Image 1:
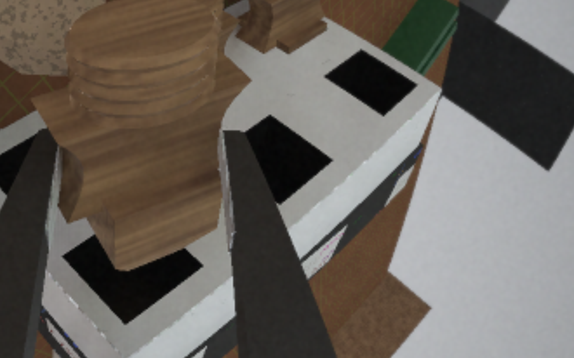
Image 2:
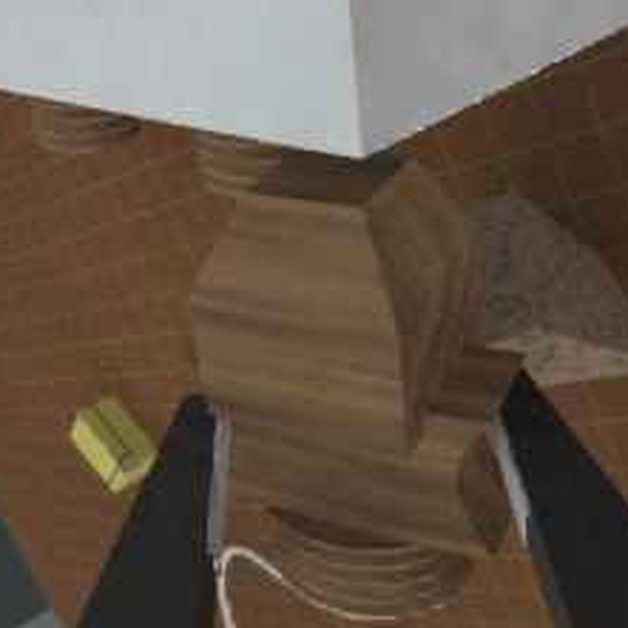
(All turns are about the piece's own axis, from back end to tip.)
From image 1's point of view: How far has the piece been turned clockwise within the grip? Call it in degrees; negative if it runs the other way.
-28
